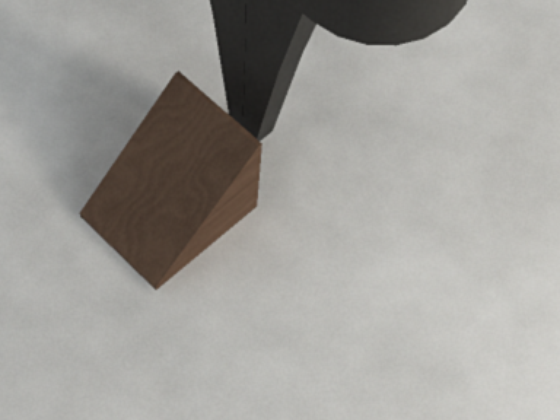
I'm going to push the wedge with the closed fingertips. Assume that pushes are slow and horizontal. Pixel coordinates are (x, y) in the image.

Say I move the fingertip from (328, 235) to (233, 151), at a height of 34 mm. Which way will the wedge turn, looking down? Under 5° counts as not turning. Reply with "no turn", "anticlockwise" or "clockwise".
anticlockwise
